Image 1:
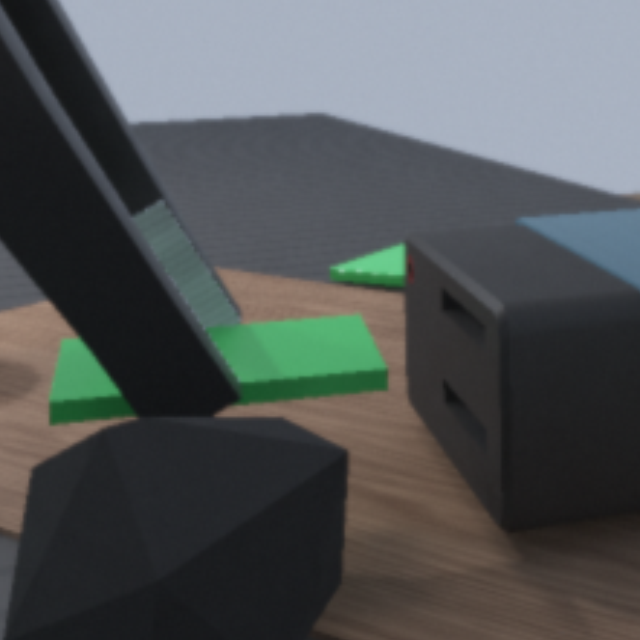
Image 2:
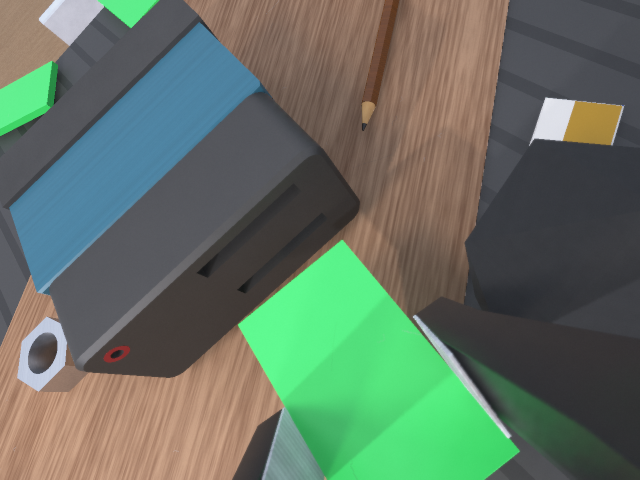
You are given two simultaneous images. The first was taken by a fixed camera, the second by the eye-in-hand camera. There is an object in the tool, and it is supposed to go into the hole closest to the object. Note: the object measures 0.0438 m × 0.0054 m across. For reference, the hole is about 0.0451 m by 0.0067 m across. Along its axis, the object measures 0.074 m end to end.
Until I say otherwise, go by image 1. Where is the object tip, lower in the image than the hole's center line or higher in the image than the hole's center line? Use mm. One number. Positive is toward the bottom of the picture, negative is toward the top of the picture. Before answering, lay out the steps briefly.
Leading end at (373, 349), hole at (461, 317)
Gap along the axis ≈ 23.1 mm
Pushed straight in, it lands at (462, 340)
Its miss has a component of 22.8 px toward the bottom of the picture
Scale that way ≈ 3.9 px/mm
Offset = 22.8 / 3.9 = 5.8 mm
Answer: 5.8
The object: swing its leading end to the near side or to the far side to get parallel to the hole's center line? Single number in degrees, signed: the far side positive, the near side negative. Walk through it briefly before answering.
If it were straight, the object would be seen about 80° from end-on
It's seen about 82° from end-on
Its back end leans 82 - 80 = 2° to the far side, so its leading end points to the near side
Answer: 2
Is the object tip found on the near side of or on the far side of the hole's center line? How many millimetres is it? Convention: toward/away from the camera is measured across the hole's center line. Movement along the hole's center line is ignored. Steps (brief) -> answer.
Image 1: leading end at (373, 349), hole at (461, 317)
Image 2: leading end at (292, 284), hole at (249, 231)
Let g be the gap along the axis, d the offset away from image 1's camera, and s the offset downward in image 1
s ≈ 5.8 mm
In image 1 it looks 22.8 mm out along the axis: 0.97 g + 0.23 d = 22.8
In image 2 it looks 1.3 mm across the axis (right is positive): -0.89 d + 0.45 s = 1.3
Solving: g = 23.2 mm, d = 1.5 mm
Answer: 1.5 mm to the far side
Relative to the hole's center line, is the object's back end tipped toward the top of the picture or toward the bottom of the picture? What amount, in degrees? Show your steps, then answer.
Leading end at (373, 349)
50 mm back along its center line: (164, 369)
If it were straight, that would be at (164, 372)
The difference has a component of 3.2 px toward the top of the picture
At about 4.24 px/mm, that's 3.2 / 4.24 = 0.8 mm
Its back end leans asin(0.8 / 50) = 1° that way, so its leading end points toward the bottom of the picture
Answer: 1° up
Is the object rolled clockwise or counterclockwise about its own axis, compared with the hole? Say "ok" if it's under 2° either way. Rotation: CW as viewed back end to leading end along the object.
clockwise
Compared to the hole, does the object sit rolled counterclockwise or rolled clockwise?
clockwise
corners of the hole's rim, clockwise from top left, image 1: (441, 286), (484, 325), (484, 352), (442, 310)
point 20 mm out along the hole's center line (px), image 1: (385, 325)
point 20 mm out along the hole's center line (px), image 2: (279, 273)
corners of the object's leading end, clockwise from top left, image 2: (237, 324), (342, 239), (346, 245), (245, 327)
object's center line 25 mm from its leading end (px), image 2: (335, 345)
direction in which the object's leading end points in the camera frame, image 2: [-0.54, -0.68, 0.50]
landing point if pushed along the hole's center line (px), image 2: (258, 237)
